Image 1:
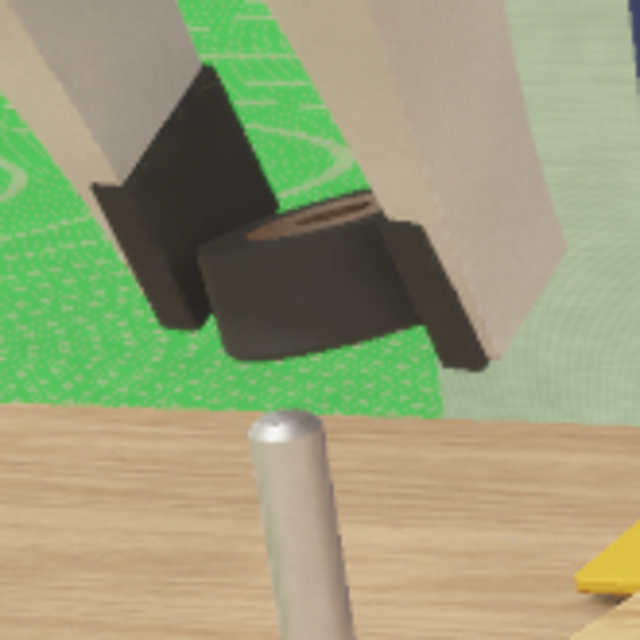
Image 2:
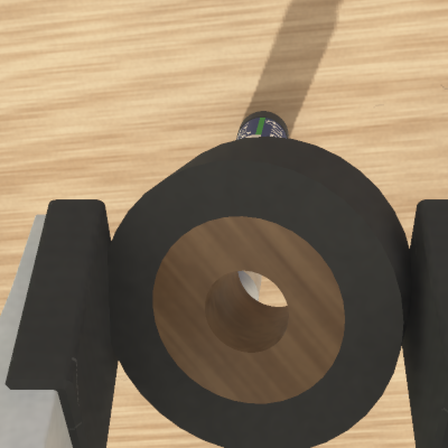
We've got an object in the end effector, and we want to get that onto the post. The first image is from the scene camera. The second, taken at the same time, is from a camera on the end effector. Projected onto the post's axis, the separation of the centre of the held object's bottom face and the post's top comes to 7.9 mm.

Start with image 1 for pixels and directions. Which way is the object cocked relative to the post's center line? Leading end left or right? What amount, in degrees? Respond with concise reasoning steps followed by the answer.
Leading end at (363, 322)
10 mm back along its center line: (336, 225)
If it were straight, that would be at (349, 225)
The difference has a component of 12.2 px left
At about 10.07 px/mm, that's 12.2 / 10.07 = 1.2 mm
Its rear end leans asin(1.2 / 10) = 7° that way, so its leading end points right
=> 7° right
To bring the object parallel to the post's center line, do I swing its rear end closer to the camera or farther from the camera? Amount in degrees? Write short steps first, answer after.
Leading end at (363, 322)
10 mm back along its center line: (336, 225)
If it were straight, that would be at (349, 225)
The difference has a component of 4.1 px farther from the camera
At about 2.76 px/mm, that's 4.1 / 2.76 = 1.5 mm
Its rear end leans asin(1.5 / 10) = 9° that way, so its leading end points closer to the camera
=> 9° closer
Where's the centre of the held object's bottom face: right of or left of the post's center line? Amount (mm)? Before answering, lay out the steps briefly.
Leading end at (363, 322), post at (284, 417)
Gap along the axis ≈ 7.9 mm
Pushed straight on, it lands at (374, 397)
Its miss has a component of 91.8 px right
Scale that way ≈ 9.95 px/mm
Offset = 91.8 / 9.95 = 9.2 mm
=> 9.2 mm right
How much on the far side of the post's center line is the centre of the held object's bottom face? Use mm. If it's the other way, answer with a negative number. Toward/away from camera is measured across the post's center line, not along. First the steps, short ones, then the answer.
Image 1: leading end at (363, 322), post at (284, 417)
Image 2: leading end at (274, 270), post at (224, 300)
Let g be the gap along the axis, d the offset away from image 1's camera, and s the offset to the right in image 1
s ≈ 9.2 mm
In image 1 it looks 8.1 mm out along the axis: 0.95 g + 0.3 d = 8.1
In image 2 it looks 4.3 mm across the axis (right is positive): -0.76 d + 0.65 s = 4.3
Solving: g = 7.8 mm, d = 2.2 mm
=> 2.2
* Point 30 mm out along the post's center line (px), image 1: (239, 125)
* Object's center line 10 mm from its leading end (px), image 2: (249, 307)
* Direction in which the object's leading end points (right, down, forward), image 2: [0.24, -0.21, 0.95]
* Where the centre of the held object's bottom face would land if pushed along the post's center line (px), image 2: (278, 242)
